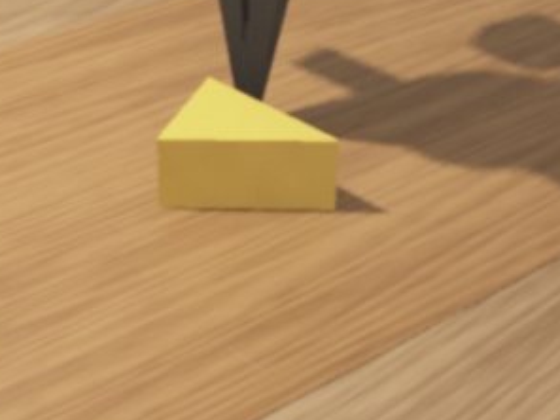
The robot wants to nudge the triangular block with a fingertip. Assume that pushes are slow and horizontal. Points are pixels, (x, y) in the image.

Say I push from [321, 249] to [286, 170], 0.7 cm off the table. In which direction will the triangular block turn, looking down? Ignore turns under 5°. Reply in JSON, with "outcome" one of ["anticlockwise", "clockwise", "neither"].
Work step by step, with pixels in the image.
In the image, it goes mostly up.
The center of mass is at [233, 152]. Projected to the push's height, it's at [233, 171].
The push's line passes right of the center of mass.
Pushing up, right of the center of mass, turns it counterclockwise.
Answer: {"outcome": "anticlockwise"}
